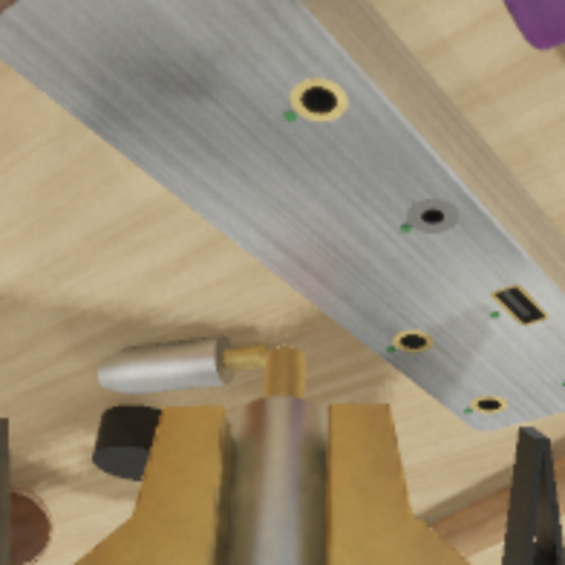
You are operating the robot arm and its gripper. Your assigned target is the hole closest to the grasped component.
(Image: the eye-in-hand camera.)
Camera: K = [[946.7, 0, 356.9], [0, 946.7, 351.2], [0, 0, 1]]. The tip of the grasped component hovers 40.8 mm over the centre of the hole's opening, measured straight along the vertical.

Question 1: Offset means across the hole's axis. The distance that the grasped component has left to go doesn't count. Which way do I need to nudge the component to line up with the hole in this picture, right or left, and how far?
Right, 0.7 mm
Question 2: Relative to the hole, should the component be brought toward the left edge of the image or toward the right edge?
It should be brought toward the right edge.
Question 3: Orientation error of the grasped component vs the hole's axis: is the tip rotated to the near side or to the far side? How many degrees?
5° to the far side
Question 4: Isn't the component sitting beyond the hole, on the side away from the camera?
Yes
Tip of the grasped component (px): [285, 353]
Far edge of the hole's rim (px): [317, 114]
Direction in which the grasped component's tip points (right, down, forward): [-0.01, -0.81, 0.59]
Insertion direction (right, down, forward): [0.06, -0.85, 0.53]
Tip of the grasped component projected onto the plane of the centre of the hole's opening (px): [310, 135]
